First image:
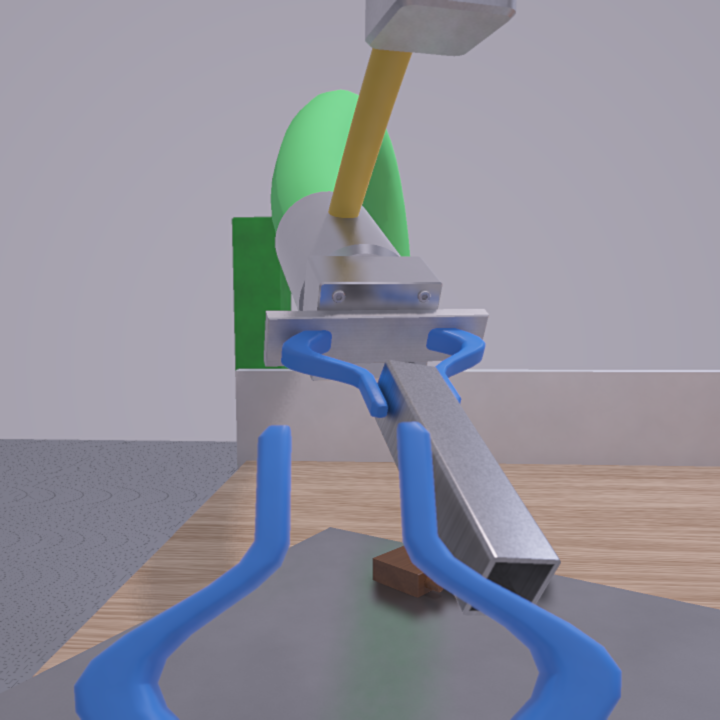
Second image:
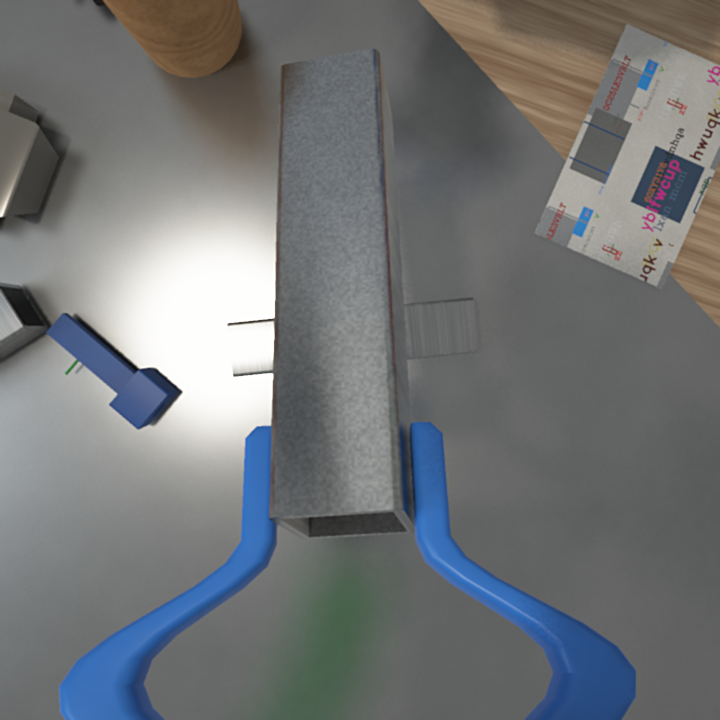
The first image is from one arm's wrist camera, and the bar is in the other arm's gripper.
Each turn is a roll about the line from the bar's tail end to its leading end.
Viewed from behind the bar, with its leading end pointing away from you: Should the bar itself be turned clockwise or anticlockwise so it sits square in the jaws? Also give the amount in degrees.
Clockwise, 11°
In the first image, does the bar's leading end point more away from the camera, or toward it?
Toward
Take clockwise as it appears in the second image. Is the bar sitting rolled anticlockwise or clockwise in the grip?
Anticlockwise
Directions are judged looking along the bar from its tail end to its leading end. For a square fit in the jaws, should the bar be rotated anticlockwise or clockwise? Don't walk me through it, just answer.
Clockwise
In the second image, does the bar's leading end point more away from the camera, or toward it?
Away
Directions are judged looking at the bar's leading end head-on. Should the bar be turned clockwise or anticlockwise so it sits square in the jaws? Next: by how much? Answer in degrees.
Anticlockwise, 11°
